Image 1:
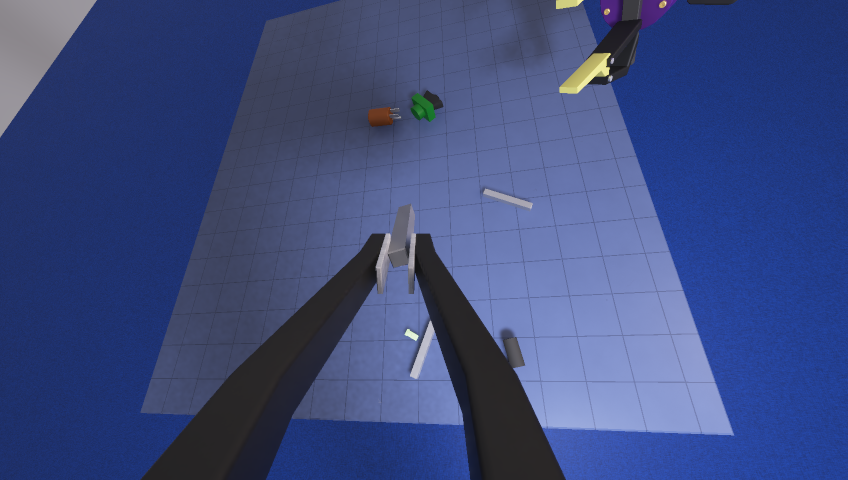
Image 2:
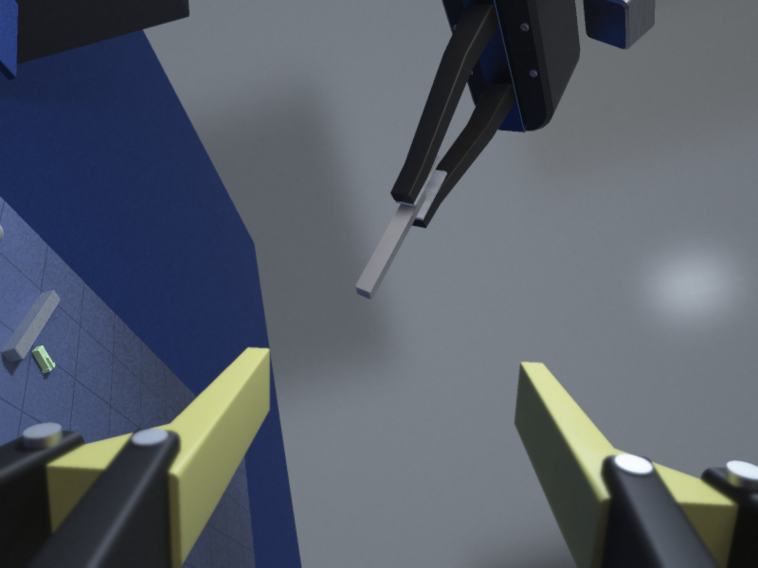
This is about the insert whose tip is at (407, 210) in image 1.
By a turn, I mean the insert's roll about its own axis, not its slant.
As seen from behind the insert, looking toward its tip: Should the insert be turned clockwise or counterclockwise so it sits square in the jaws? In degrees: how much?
17° clockwise
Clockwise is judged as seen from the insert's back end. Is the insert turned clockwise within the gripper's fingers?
no
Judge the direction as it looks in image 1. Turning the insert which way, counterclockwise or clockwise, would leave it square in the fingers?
clockwise
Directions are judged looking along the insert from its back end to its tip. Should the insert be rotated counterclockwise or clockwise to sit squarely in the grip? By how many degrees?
17° clockwise
